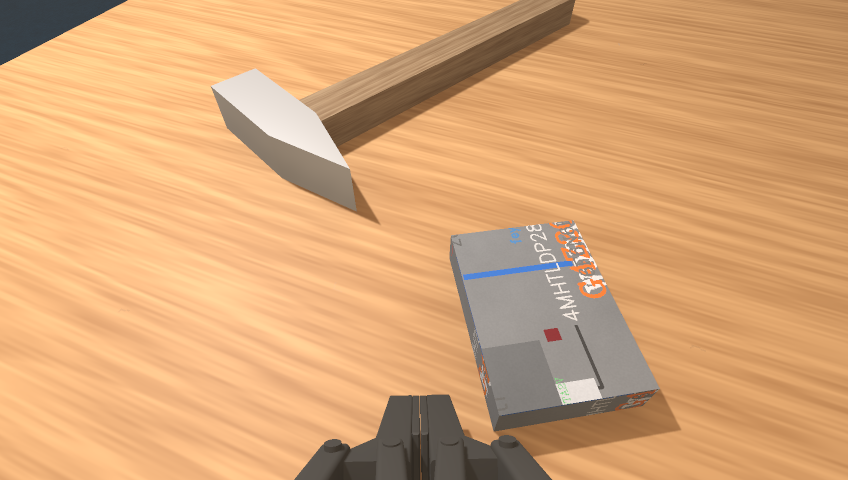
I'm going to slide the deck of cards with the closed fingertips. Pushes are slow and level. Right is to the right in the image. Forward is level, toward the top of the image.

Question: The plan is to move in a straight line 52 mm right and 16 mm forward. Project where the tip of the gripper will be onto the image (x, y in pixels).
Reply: (558, 376)

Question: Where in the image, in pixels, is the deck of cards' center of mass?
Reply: (538, 313)

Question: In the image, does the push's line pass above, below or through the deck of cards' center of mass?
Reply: Below it

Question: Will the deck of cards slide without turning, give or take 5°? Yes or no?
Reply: No
